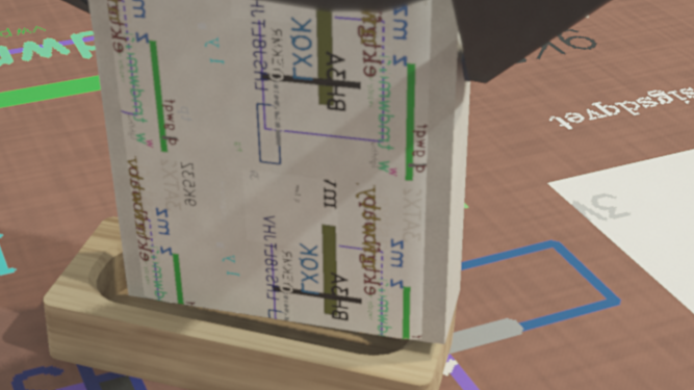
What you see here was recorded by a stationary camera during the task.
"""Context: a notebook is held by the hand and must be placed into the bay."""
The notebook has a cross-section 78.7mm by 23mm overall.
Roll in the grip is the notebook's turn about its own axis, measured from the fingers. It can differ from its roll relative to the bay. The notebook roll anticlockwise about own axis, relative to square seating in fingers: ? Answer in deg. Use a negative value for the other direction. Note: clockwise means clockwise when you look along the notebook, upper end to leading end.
0
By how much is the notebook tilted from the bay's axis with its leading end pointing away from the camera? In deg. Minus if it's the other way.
0
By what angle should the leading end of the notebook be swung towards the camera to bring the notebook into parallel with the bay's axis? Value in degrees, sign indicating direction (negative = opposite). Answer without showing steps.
0
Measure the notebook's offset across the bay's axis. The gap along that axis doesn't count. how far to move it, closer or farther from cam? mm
farther, 3 mm
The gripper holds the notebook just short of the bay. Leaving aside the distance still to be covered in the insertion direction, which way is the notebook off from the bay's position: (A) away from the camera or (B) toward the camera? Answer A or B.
B
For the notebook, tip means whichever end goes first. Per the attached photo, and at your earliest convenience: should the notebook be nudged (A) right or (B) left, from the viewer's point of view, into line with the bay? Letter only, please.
B
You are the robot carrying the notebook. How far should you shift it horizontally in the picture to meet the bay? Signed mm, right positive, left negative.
-9 mm
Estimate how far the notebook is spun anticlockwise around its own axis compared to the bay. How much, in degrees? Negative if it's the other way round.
1
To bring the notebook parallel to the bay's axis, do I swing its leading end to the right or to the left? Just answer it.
Left
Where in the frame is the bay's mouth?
[252, 292]
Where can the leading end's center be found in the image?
[290, 292]
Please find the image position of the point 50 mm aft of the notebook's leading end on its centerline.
[282, 111]
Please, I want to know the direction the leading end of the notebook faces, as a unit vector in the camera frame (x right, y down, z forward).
[0.05, 0.85, 0.53]
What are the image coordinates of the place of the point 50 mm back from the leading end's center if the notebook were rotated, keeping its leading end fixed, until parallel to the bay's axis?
[294, 112]
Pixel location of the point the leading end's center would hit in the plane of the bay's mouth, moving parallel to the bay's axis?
[290, 299]
